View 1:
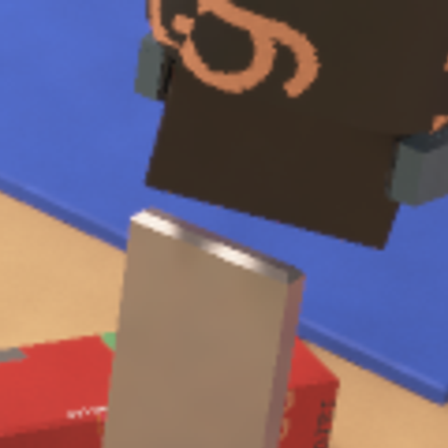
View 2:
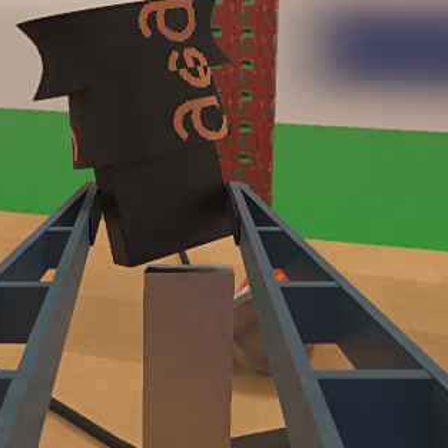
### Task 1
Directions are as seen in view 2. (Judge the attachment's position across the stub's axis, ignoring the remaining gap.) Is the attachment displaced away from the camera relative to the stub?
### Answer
No
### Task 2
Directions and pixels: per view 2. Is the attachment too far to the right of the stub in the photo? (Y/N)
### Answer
N
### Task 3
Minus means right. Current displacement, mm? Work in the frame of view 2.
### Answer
2.6 mm
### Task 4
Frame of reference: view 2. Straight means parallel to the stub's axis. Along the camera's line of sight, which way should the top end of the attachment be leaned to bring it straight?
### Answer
Toward the camera
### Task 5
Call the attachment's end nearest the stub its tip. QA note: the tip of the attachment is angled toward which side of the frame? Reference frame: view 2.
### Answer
Right
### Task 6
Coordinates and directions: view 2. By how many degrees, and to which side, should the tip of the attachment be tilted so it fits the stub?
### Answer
13° to the left
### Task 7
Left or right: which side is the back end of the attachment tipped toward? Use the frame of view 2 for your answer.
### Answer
Left
